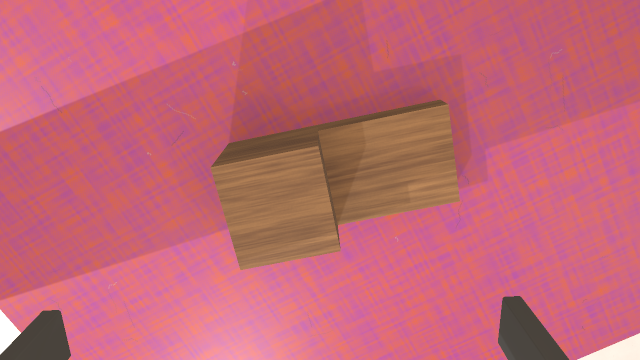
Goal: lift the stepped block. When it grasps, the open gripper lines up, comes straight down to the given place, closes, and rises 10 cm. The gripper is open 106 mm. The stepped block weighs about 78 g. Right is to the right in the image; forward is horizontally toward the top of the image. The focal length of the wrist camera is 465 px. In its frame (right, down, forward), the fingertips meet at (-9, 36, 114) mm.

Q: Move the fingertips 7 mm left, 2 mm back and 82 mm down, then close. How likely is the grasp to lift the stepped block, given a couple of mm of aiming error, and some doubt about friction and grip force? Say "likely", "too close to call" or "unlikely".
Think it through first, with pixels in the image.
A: Open fingertips: (149, 213) and (406, 205)
Their height above the table: 45 mm
Way in: clear.
Between the pads: nothing. They close 2 mm short of it.
Answer: unlikely

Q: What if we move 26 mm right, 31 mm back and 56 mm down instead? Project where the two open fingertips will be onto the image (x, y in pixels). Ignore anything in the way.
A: (223, 312) and (502, 303)

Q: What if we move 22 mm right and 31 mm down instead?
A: (188, 271) and (532, 260)
